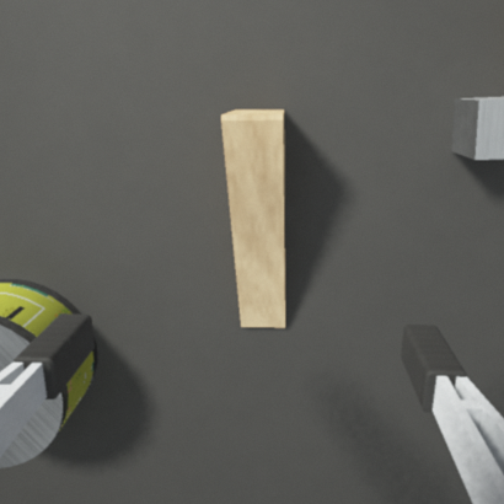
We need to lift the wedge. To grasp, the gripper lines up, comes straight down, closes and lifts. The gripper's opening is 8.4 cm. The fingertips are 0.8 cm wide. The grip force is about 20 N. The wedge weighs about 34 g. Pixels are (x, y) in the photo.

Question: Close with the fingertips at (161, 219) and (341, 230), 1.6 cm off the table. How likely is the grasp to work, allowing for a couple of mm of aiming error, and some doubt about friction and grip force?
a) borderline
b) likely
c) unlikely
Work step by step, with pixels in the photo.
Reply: Way in: clear.
The fingers overlap it by 0.8 cm from their tips.
Width at the pads: 2.2 cm
Once gripped, the pads press on it head-on.
Weight: about 34 g
Center of mass: (259, 200), 1.2 cm horizontally from the middle of where it's gripped
The pads can hold that.
Answer: b
